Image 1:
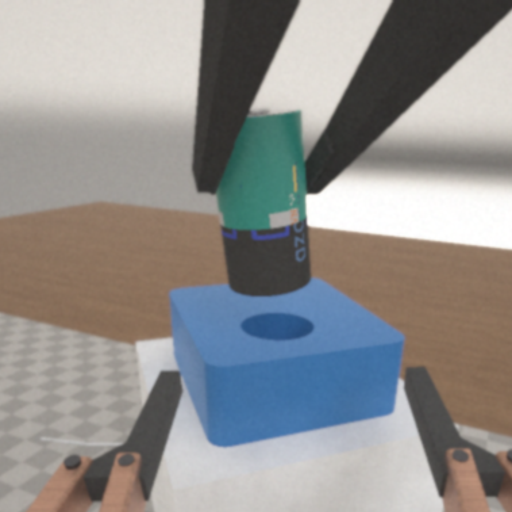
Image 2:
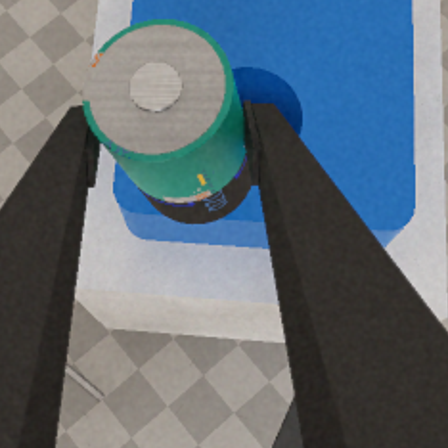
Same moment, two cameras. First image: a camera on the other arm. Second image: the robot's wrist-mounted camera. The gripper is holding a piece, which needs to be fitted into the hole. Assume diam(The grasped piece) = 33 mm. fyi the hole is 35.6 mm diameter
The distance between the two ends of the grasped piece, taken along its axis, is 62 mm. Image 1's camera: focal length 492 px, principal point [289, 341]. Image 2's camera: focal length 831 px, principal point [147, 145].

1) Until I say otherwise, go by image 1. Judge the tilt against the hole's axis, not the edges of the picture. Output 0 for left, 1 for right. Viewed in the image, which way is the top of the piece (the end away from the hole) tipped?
0
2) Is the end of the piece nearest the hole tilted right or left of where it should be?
right
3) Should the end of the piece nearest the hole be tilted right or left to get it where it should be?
left
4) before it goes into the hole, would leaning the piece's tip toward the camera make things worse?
no
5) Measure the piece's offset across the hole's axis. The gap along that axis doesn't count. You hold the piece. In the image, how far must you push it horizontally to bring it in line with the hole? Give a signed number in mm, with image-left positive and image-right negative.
-3.6 mm
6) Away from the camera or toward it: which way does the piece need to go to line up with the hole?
away
